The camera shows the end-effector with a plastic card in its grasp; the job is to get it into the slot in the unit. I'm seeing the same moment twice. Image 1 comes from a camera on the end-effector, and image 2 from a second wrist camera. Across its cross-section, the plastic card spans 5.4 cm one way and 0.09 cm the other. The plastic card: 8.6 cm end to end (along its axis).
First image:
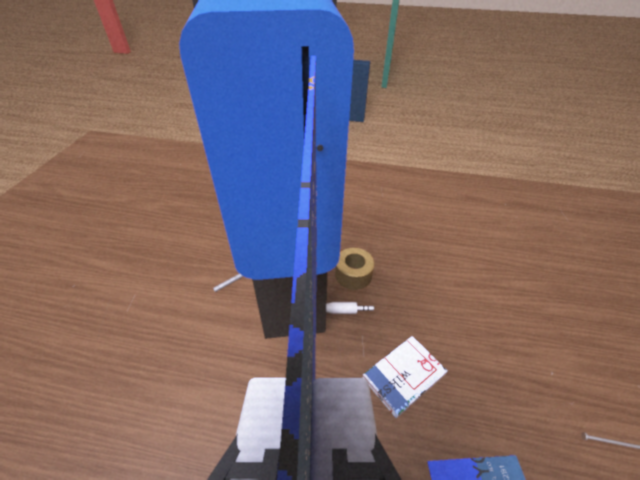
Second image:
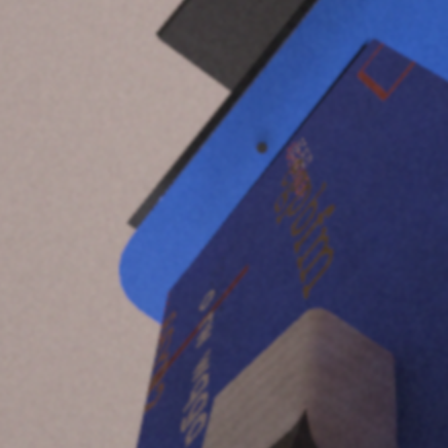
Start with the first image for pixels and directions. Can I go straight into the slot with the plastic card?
Not yet. Swing the plastic card's rear end 6° right and 6° farther from the camera, pivoting on its tip. Move the plastic card 1.2 mm left. Then push it straight in.
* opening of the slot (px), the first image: (307,148)
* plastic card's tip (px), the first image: (314,163)
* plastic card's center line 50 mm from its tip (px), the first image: (311,304)
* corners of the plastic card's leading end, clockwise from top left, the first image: (311,62), (315,62), (316,235), (314,235)
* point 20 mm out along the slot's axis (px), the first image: (314,188)
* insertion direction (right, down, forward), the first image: [-0.12, -0.71, 0.70]
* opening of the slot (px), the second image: (278,160)
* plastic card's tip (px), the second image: (272,166)
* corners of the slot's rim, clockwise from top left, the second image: (367,38), (375,45), (186,286), (178,280)
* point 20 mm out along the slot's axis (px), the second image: (281,180)
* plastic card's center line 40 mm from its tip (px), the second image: (291,277)
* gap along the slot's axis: 9.0 mm
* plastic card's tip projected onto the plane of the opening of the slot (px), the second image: (271,158)
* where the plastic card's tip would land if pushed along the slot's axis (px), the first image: (311,146)
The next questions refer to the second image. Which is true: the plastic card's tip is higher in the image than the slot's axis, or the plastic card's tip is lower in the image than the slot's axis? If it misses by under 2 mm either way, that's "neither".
neither
